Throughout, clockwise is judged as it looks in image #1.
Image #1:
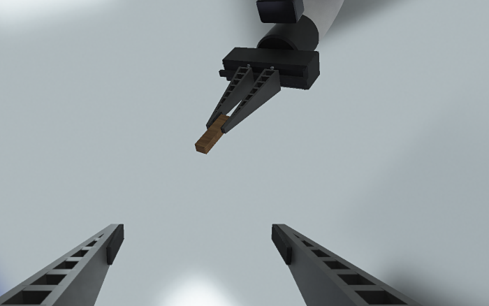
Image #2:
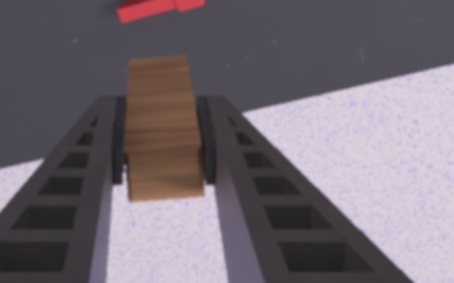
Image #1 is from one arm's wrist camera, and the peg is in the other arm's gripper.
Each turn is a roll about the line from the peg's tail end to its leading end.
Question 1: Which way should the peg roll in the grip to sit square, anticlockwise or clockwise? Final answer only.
anticlockwise

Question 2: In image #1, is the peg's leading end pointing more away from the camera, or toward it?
toward
